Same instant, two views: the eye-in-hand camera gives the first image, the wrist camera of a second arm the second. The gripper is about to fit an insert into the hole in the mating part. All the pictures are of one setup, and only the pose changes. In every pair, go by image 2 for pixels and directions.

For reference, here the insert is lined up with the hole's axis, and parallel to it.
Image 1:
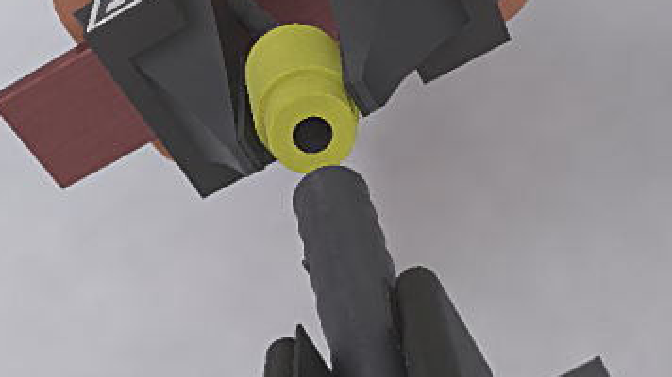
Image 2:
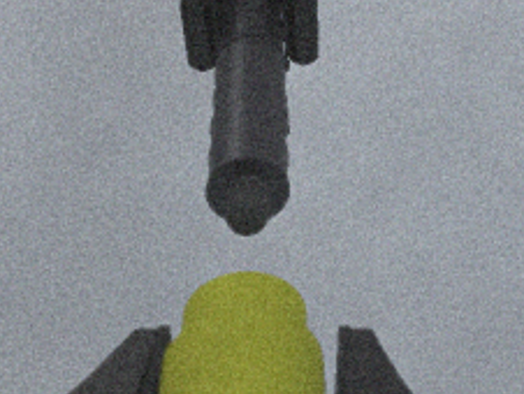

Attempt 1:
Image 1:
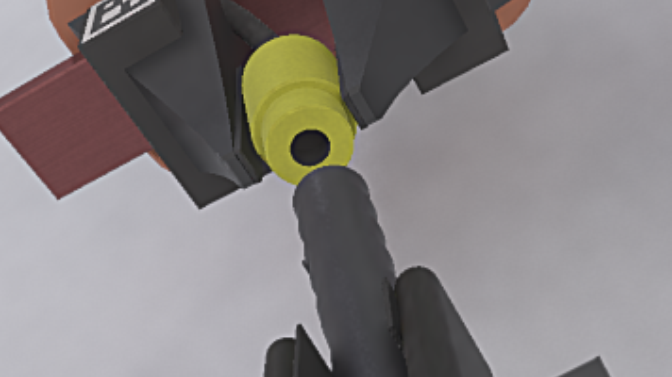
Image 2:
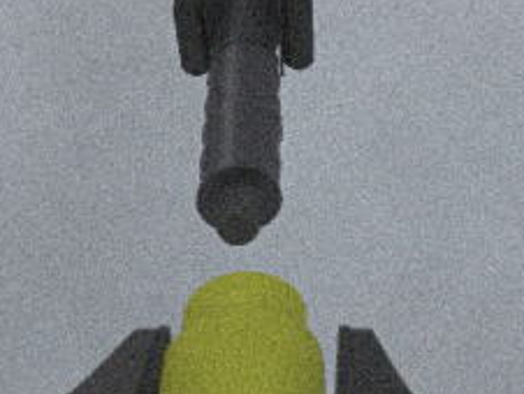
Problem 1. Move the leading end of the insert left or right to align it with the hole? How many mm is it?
Right, 1 mm
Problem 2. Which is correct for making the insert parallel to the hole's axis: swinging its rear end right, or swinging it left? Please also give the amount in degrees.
0°
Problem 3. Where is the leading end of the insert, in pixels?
(238, 231)
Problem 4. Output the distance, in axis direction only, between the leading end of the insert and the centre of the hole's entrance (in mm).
12 mm

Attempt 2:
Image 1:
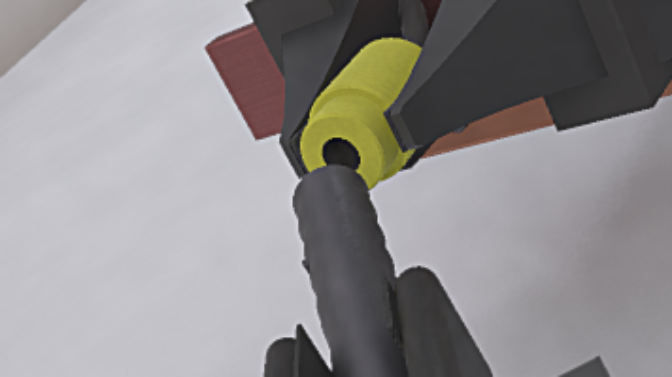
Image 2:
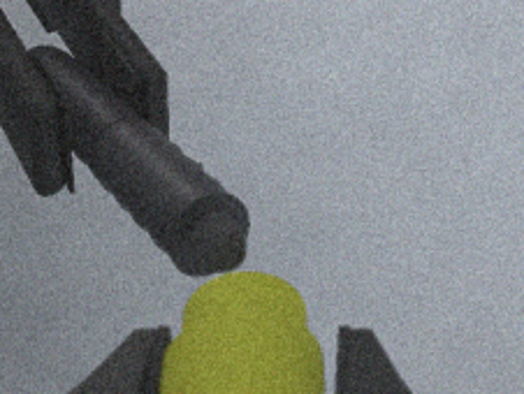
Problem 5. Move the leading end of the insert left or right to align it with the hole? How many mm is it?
Right, 2 mm
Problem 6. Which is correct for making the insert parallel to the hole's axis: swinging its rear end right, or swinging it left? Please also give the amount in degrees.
Right, 27°
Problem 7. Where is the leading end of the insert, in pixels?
(230, 254)
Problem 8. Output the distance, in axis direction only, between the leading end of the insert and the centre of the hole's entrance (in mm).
9 mm

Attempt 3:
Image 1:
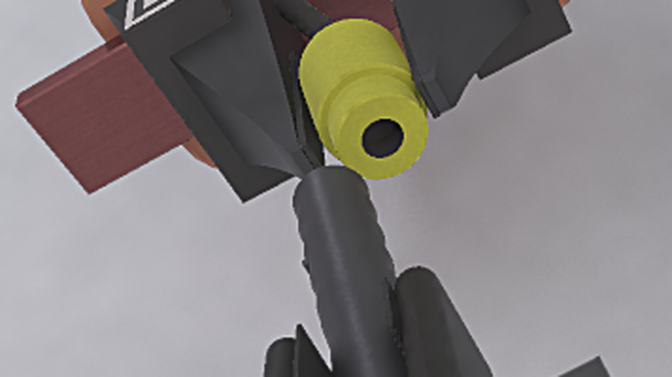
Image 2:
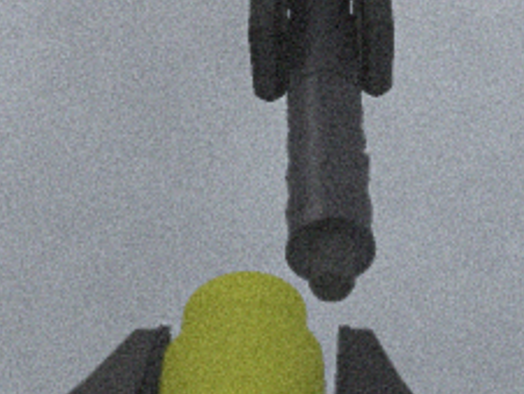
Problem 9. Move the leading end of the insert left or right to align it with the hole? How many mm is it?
Left, 10 mm
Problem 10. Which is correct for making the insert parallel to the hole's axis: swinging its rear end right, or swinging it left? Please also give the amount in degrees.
Left, 1°
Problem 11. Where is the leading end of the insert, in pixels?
(332, 288)
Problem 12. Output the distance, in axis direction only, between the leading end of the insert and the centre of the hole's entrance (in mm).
3 mm
